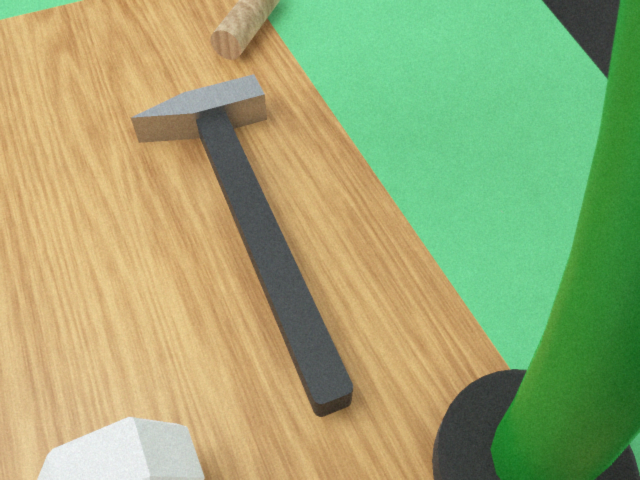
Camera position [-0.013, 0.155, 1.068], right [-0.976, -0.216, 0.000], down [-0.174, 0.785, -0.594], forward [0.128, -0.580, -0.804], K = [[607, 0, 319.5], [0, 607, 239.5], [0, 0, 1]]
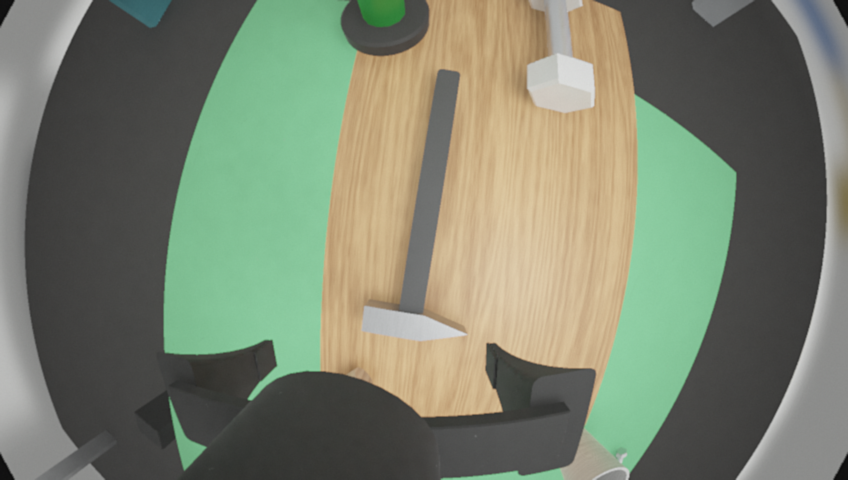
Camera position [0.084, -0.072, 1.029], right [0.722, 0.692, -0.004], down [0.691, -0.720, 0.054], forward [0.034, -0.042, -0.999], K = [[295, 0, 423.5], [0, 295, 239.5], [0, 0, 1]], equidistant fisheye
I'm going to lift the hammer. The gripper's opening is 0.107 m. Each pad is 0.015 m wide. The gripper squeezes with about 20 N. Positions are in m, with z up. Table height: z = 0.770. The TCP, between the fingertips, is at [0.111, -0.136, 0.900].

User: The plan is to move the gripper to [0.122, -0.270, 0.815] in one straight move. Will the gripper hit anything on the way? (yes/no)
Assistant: no

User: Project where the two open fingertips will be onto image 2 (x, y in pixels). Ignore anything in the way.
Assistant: [257, 403] and [361, 417]

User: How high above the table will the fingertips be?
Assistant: 0.045 m

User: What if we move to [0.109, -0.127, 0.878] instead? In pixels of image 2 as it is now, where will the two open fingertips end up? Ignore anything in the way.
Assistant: [297, 326] and [487, 326]

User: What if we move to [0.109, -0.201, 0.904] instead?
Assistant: [223, 410] and [392, 435]
